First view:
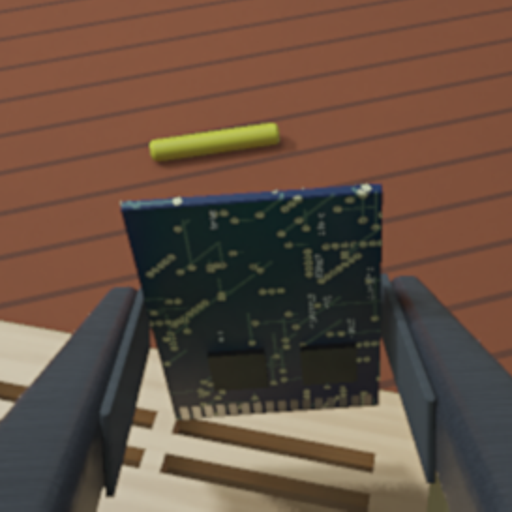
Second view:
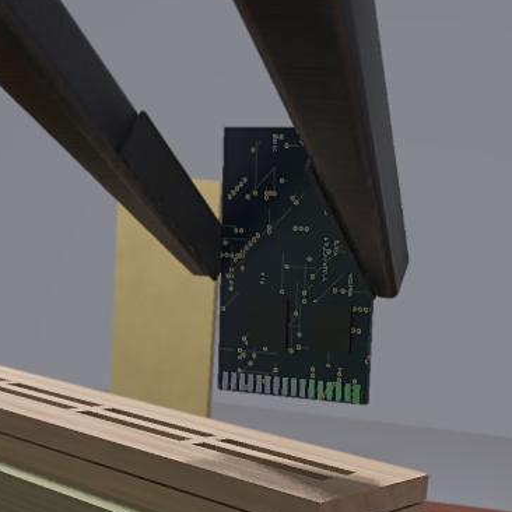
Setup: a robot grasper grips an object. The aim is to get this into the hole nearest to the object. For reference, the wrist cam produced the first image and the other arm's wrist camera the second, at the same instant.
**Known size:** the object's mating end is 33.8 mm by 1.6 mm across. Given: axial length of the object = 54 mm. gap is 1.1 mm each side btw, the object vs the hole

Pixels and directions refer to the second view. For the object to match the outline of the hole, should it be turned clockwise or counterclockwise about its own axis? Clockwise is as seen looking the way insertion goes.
Clockwise
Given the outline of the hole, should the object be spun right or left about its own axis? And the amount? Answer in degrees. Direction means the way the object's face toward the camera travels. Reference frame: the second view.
Left, 14°
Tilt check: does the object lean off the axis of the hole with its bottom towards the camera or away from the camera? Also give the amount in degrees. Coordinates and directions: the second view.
Towards, 2°
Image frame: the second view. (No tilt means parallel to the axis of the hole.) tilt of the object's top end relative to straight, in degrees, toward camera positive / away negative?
-2°
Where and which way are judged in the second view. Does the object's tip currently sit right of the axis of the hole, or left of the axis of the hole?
Right
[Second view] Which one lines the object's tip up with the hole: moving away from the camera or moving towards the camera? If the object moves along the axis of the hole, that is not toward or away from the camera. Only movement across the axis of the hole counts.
Away
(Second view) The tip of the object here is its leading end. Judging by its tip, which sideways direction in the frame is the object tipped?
Right
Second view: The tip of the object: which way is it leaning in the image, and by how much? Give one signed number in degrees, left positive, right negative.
-2°
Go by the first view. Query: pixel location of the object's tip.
(277, 409)
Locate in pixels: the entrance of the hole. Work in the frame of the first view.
(272, 443)
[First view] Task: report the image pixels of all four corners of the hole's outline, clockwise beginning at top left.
(176, 414), (376, 453), (373, 473), (170, 434)
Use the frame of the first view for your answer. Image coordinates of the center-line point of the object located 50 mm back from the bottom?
(253, 214)
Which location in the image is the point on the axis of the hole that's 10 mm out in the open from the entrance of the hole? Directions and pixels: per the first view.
(271, 414)
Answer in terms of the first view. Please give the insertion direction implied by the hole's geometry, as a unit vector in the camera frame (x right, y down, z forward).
[0.01, 0.75, 0.66]
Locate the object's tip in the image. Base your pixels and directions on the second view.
(291, 397)
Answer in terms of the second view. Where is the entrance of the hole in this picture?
(283, 455)
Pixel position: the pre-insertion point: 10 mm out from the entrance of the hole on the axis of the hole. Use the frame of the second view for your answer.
(287, 408)
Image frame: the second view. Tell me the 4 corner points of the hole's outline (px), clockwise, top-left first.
(215, 440), (228, 438), (357, 472), (345, 475)
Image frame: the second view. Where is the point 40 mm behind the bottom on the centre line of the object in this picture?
(298, 197)
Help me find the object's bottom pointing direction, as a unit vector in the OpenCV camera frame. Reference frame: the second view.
[-0.05, 0.99, 0.14]
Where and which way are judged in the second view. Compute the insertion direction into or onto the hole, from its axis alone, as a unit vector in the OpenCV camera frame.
[-0.10, 0.98, 0.16]
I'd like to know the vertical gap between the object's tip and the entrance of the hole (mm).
12.6 mm
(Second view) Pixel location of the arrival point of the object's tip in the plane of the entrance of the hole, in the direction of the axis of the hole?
(286, 457)
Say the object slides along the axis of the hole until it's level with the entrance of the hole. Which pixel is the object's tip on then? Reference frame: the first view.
(278, 446)
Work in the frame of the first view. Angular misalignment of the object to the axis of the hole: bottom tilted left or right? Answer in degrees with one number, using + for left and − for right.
-3
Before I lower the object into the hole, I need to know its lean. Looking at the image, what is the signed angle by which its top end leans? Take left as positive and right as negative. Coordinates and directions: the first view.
3°
